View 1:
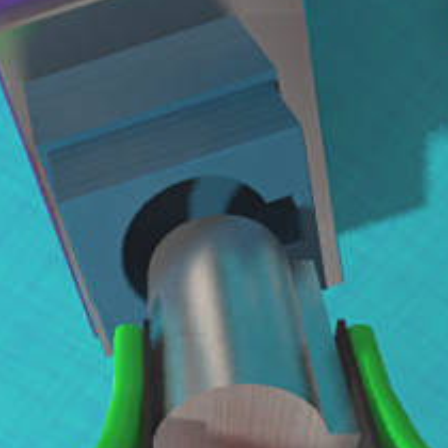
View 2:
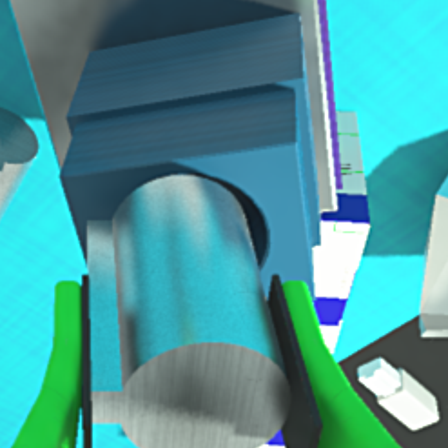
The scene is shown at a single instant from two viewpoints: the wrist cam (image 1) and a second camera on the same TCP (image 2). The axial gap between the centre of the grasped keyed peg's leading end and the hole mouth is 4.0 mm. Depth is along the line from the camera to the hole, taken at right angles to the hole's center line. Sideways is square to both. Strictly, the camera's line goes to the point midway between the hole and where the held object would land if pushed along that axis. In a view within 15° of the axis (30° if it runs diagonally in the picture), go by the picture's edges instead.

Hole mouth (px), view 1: (201, 250)
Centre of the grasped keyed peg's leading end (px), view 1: (218, 275)
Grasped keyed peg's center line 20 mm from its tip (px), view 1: (225, 335)
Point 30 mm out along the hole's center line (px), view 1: (238, 336)
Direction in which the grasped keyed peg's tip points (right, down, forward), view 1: [0.00, -0.64, 0.77]
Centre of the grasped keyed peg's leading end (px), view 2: (177, 235)
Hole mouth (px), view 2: (190, 241)
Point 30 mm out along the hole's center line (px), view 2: (179, 332)
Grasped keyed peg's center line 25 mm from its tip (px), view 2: (189, 310)
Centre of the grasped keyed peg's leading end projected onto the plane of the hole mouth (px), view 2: (178, 224)
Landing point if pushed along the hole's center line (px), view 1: (213, 265)
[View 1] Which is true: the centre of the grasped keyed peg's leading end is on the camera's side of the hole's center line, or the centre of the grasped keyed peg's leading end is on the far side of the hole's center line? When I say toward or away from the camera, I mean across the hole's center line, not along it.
Far side
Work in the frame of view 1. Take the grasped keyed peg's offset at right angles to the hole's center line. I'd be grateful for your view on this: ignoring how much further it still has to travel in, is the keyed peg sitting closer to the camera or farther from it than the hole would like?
farther
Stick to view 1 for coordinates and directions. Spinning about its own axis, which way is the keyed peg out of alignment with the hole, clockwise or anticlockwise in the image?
It's out clockwise.
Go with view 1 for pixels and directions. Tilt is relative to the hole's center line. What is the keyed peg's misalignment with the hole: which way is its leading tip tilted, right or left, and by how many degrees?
Right, 9 degrees
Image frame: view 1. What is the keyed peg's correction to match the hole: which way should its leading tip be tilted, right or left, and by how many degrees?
Left, 9 degrees
